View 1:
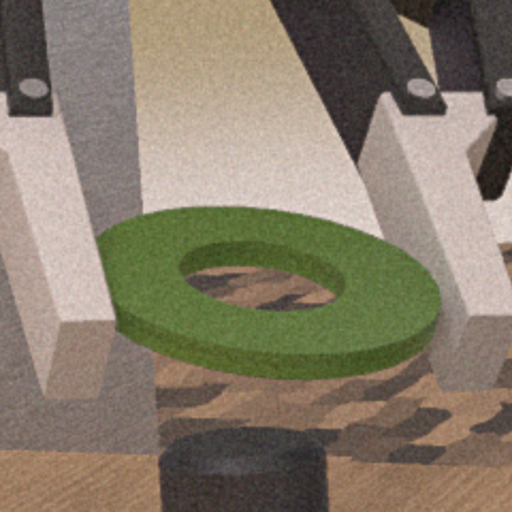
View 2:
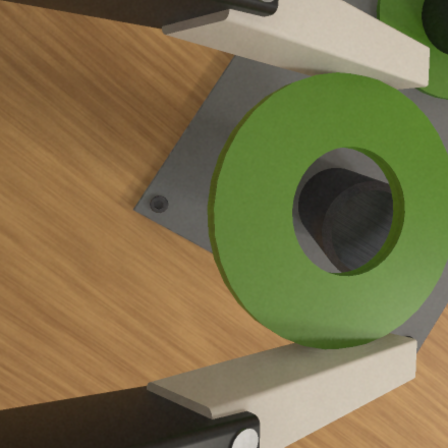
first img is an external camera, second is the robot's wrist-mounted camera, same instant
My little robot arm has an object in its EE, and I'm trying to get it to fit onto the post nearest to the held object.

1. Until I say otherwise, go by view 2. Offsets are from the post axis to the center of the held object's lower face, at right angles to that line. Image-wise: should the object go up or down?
Down
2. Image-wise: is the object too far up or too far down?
Too far up
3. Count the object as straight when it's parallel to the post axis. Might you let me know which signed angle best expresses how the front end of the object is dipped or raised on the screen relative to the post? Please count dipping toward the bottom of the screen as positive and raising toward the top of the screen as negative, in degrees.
+4°
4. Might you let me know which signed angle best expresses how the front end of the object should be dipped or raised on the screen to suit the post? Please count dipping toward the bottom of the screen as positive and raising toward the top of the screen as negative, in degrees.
-4°
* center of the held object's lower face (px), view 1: [258, 300]
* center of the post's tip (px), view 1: [240, 442]
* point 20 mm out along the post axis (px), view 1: [232, 309]
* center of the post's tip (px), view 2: [374, 233]
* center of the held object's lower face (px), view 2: [341, 210]
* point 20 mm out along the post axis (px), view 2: [398, 250]
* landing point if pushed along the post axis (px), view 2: [326, 199]
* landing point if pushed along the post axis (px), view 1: [265, 420]
